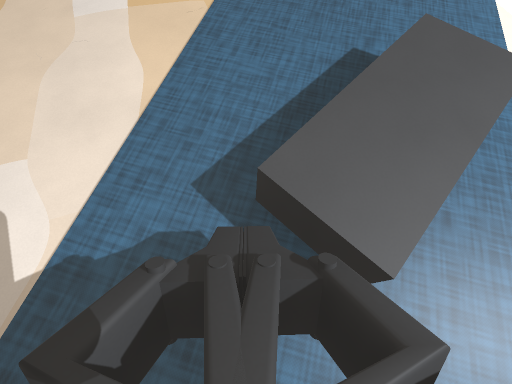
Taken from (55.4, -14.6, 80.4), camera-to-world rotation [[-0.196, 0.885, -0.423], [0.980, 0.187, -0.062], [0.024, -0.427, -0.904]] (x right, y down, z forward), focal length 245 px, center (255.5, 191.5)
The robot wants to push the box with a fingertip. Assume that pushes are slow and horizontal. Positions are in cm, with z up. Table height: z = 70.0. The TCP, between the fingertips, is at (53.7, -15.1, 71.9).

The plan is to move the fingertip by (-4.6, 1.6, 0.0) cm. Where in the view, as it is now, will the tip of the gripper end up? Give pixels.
(306, 149)

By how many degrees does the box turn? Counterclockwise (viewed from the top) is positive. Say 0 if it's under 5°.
-10

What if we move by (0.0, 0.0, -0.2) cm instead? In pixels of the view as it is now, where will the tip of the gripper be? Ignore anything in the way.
(244, 251)

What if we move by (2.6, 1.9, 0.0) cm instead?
(289, 349)

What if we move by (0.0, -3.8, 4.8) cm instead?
(31, 151)
